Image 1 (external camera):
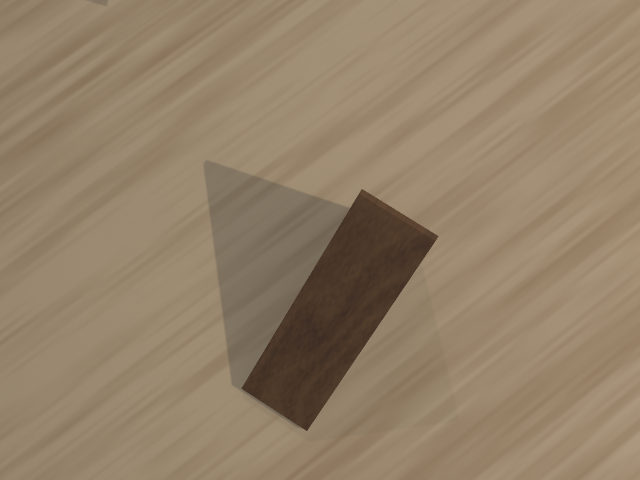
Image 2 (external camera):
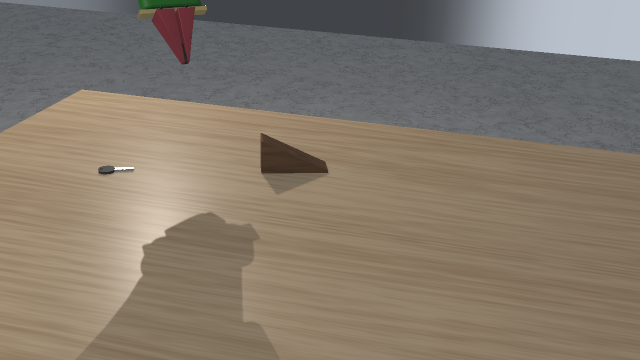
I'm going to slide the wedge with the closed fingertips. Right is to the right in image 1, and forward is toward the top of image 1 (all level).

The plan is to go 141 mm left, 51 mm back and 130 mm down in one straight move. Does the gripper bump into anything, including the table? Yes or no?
Yes
